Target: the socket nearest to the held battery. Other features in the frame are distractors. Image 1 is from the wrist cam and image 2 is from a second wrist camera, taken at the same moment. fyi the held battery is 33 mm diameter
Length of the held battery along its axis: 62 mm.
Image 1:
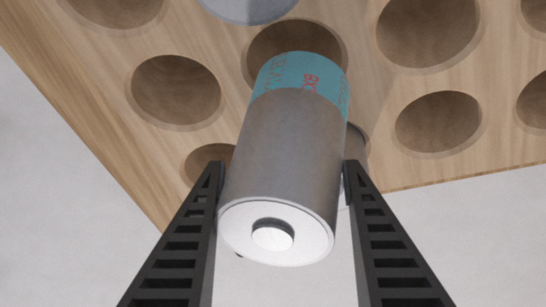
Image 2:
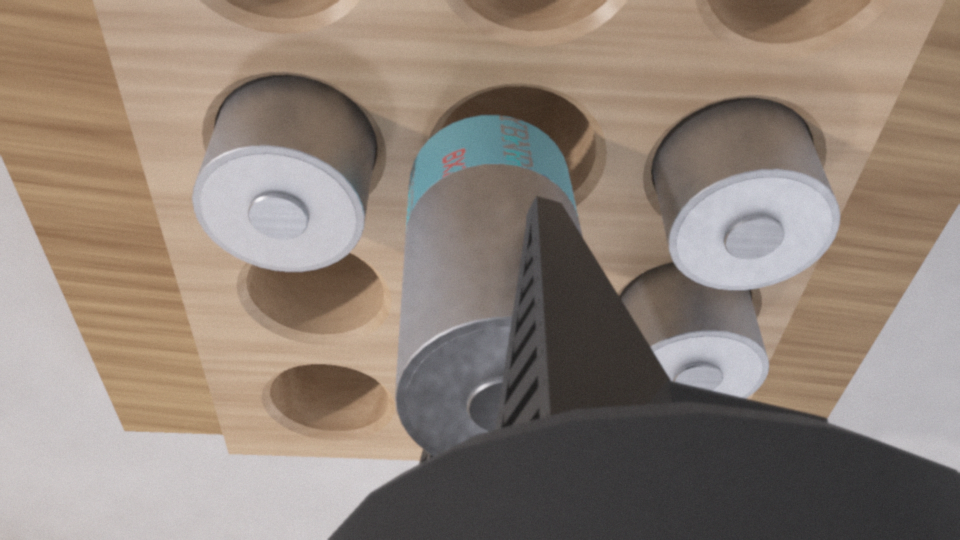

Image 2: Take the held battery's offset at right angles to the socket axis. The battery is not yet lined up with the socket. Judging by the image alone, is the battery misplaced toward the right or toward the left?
Toward the left

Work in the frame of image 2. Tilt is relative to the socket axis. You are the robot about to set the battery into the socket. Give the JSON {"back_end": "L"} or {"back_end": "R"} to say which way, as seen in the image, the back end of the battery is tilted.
{"back_end": "R"}

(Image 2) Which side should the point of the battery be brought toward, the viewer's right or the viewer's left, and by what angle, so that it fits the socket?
The viewer's right, 3°

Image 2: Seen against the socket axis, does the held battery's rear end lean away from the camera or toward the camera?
toward

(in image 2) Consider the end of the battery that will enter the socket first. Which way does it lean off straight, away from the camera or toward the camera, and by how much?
Away from the camera, 9°

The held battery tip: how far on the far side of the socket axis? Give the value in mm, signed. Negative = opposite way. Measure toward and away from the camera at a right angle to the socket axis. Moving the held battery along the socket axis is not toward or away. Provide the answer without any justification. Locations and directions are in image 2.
+0.8

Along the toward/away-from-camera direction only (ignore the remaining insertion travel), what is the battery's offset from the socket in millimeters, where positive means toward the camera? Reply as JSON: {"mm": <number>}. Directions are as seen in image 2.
{"mm": -0.8}

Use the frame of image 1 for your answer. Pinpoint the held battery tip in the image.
(302, 89)

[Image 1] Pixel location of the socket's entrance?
(294, 64)

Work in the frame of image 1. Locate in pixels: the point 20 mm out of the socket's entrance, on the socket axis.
(295, 101)

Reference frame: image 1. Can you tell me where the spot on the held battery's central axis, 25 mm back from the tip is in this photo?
(292, 140)

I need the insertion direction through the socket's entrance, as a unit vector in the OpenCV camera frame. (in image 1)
[0.01, -0.72, 0.69]

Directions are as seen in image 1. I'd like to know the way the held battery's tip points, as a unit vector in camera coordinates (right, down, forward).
[0.17, -0.73, 0.67]

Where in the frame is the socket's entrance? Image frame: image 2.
(516, 159)

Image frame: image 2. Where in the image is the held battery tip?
(489, 186)

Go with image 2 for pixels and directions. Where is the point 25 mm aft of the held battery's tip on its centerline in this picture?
(494, 258)

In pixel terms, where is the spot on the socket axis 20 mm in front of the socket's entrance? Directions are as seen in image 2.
(518, 224)

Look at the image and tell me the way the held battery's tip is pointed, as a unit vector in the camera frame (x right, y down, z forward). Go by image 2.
[-0.03, -0.61, 0.80]

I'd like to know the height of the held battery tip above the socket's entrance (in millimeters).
7.6

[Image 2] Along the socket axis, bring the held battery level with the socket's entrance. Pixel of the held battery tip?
(489, 163)

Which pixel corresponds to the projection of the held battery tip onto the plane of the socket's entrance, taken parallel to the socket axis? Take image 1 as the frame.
(301, 76)

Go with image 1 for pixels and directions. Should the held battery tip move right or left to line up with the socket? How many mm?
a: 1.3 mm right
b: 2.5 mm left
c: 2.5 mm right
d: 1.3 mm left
b

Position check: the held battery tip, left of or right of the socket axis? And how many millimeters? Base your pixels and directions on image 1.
2.5 mm right

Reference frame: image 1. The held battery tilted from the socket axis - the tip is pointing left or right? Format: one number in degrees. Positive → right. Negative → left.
+9

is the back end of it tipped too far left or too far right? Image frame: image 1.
left
